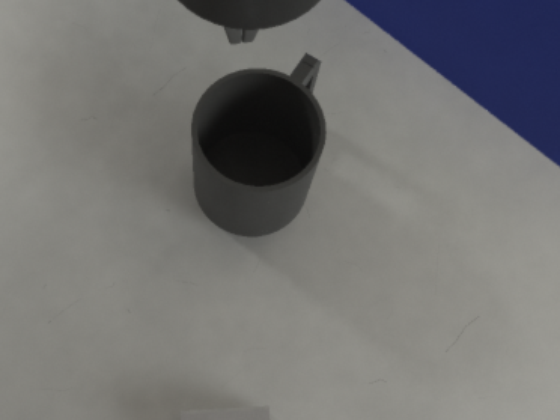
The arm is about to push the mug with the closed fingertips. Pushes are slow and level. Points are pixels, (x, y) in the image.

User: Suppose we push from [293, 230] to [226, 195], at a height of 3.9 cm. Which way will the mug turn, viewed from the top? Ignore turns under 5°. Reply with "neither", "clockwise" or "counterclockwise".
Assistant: clockwise
